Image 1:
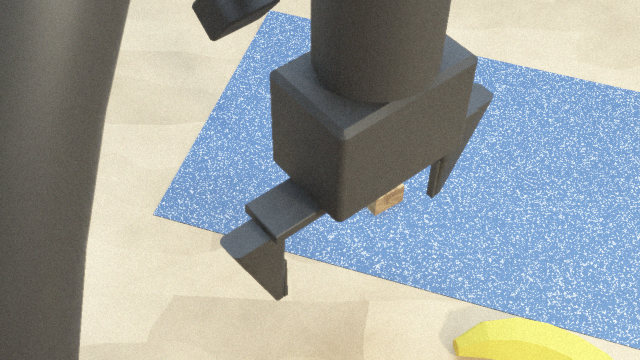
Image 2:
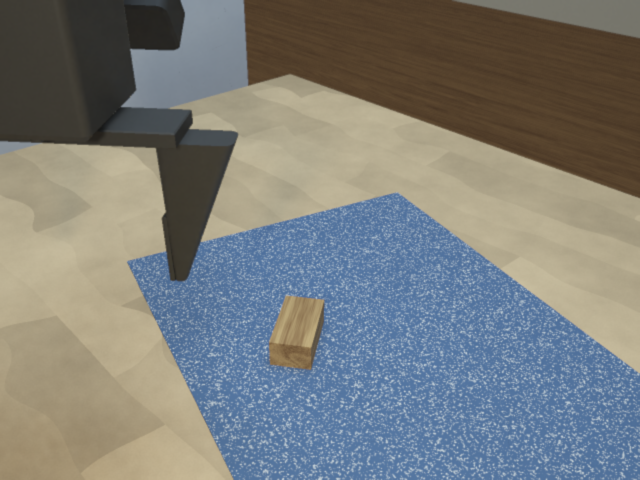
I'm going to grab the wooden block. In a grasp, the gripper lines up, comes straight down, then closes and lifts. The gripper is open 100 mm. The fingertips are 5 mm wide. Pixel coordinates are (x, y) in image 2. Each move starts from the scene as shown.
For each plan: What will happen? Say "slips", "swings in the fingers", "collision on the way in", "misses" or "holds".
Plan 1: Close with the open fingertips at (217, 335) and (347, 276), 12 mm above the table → slips
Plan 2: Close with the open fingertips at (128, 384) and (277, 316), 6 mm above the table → collision on the way in
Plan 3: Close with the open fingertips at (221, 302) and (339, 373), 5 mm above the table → holds
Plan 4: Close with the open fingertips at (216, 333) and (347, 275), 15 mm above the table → slips
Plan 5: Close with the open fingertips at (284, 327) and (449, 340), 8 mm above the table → collision on the way in
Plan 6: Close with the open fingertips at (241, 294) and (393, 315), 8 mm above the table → misses
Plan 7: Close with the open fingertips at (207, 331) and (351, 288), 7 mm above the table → slips
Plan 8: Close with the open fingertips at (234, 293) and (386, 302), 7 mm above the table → misses
